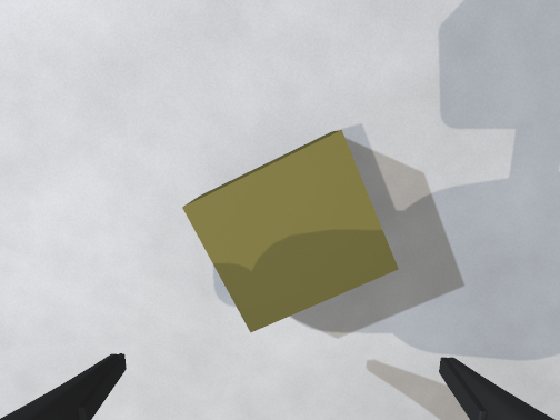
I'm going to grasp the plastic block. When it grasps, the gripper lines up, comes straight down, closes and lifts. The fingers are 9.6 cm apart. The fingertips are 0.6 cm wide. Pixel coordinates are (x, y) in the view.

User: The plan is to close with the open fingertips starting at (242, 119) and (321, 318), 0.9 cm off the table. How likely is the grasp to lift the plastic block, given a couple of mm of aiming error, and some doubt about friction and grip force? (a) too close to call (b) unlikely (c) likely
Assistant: c
